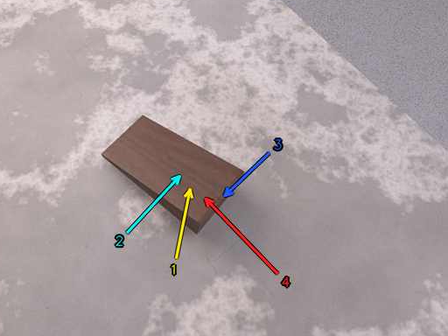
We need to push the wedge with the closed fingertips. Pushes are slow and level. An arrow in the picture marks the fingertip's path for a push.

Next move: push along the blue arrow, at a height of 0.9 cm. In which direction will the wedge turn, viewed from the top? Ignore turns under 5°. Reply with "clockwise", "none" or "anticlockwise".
clockwise
